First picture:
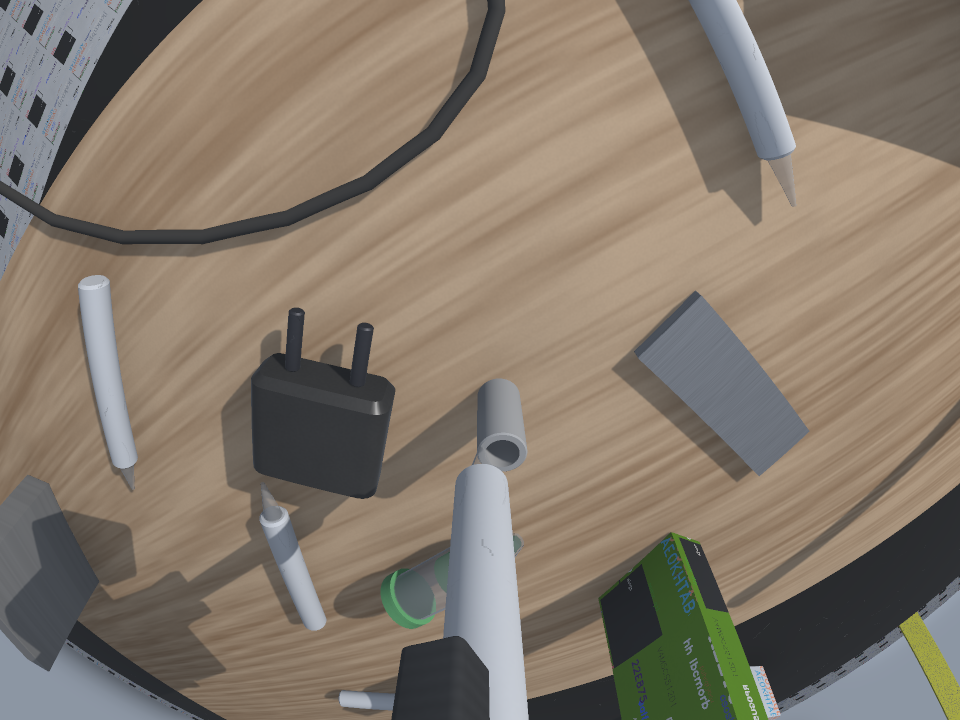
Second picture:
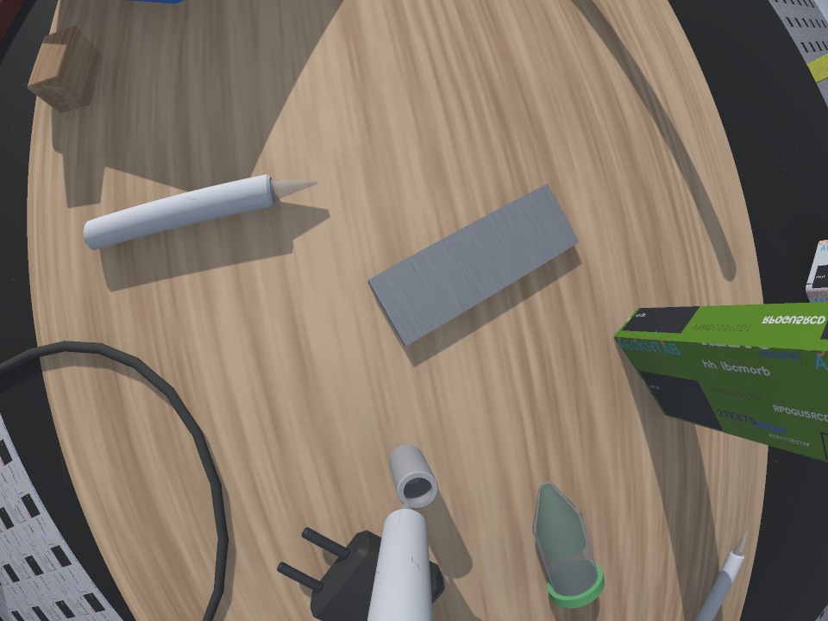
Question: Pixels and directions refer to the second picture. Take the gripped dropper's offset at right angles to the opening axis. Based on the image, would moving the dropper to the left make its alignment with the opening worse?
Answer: Yes

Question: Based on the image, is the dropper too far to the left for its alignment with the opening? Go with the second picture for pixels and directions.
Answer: Yes

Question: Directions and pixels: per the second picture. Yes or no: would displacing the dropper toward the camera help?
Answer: Yes

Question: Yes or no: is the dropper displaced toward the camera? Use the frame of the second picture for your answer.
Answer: No

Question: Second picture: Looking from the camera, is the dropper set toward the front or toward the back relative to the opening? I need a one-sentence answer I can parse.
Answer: It is set toward the back.

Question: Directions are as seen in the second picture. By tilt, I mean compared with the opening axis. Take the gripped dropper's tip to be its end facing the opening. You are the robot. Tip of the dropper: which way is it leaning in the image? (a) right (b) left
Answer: a

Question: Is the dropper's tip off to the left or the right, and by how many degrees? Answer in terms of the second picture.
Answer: The right, 7°

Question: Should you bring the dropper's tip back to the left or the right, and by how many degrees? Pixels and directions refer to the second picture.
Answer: The left, 7°

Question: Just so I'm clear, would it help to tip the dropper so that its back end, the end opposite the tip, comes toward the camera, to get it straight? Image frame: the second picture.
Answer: No
